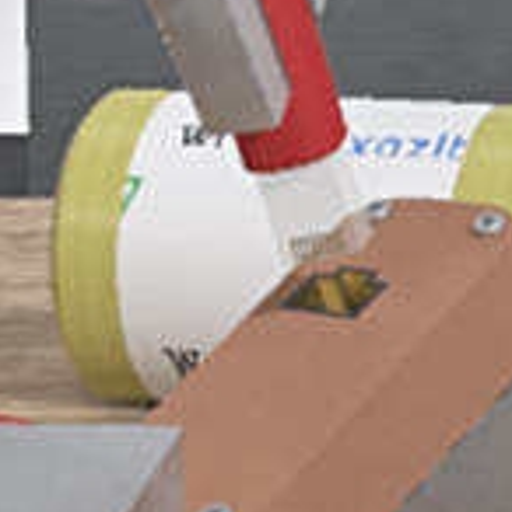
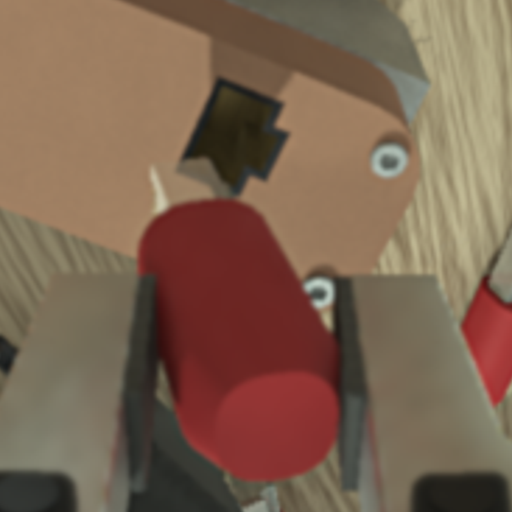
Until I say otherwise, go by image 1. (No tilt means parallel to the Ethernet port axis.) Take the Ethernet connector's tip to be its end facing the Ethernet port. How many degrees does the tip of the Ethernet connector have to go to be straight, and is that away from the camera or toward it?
13°, away from the camera
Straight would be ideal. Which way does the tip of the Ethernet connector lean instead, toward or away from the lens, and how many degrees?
Toward the lens, 13°
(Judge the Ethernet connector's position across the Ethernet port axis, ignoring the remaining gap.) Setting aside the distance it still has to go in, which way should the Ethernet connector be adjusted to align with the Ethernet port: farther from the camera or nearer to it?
Farther
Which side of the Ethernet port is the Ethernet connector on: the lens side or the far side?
the lens side
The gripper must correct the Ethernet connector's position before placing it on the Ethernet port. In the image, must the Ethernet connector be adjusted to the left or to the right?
To the left
